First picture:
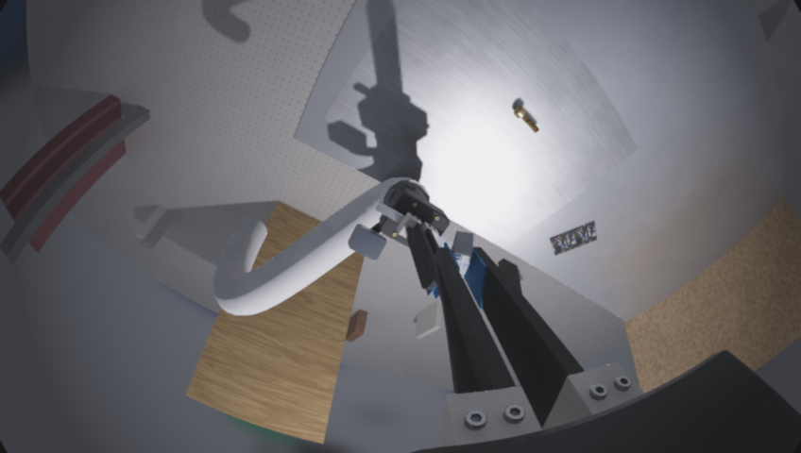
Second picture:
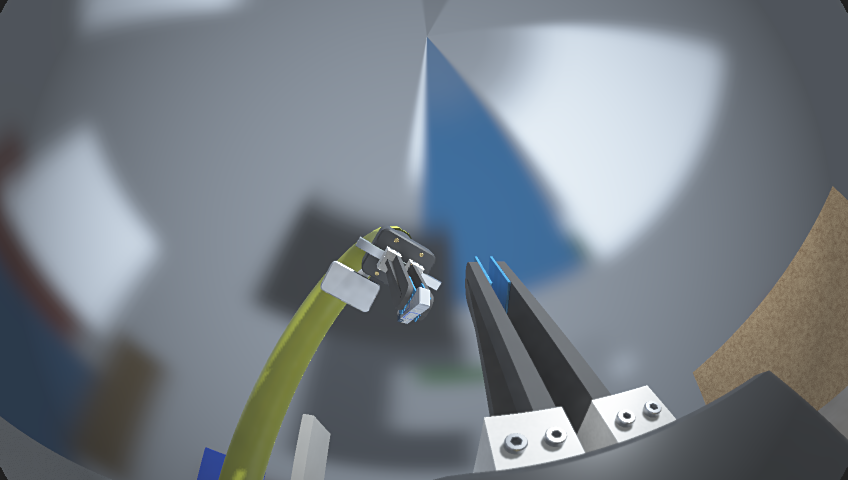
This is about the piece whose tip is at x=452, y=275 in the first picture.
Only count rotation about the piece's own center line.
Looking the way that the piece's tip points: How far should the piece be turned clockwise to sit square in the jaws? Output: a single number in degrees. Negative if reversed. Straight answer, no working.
-13
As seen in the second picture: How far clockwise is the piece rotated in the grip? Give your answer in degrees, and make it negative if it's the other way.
-13
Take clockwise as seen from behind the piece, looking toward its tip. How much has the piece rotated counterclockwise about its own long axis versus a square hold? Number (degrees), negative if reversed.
-13
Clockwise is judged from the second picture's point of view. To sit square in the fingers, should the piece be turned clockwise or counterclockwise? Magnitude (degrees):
clockwise, 13°
